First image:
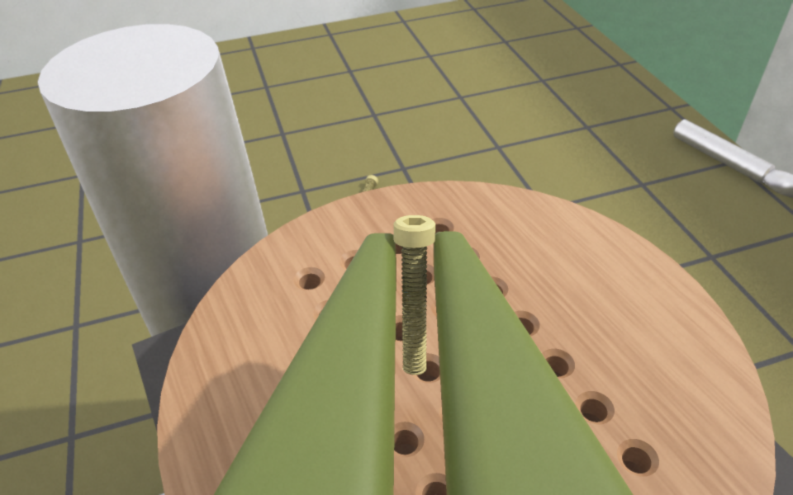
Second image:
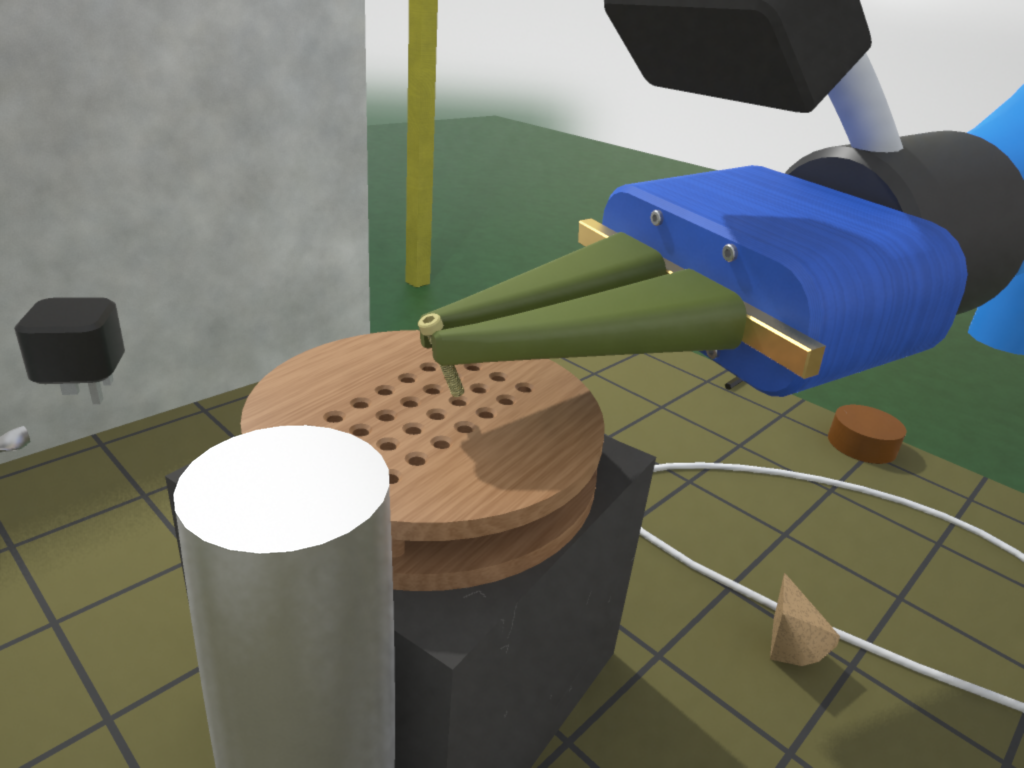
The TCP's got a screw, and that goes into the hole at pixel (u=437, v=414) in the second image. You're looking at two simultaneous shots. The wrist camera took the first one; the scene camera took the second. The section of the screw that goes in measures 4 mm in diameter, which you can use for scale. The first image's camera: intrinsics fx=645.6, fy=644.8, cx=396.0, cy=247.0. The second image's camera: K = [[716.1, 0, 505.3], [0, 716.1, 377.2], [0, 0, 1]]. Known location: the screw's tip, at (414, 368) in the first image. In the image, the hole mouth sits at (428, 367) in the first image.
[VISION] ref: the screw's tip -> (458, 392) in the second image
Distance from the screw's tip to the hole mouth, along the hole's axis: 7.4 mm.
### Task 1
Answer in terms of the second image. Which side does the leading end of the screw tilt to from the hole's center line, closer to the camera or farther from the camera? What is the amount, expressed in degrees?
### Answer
Farther, 8°

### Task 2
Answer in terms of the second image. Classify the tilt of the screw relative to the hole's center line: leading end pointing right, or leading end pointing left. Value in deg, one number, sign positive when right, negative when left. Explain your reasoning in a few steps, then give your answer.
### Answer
Leading end at (458, 392)
20 mm back along its center line: (435, 337)
If it were straight, that would be at (461, 329)
The difference has a component of 25.6 px left
At about 3.72 px/mm, that's 25.6 / 3.72 = 6.9 mm
Its top leans asin(6.9 / 20) = 20° that way, so its leading end points right
=> 20
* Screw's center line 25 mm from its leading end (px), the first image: (414, 226)
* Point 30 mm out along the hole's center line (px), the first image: (428, 247)
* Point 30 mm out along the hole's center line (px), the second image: (440, 319)
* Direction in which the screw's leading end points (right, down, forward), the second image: [0.26, 0.76, 0.59]
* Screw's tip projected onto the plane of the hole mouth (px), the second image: (457, 414)
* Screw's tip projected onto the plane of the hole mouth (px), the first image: (415, 393)
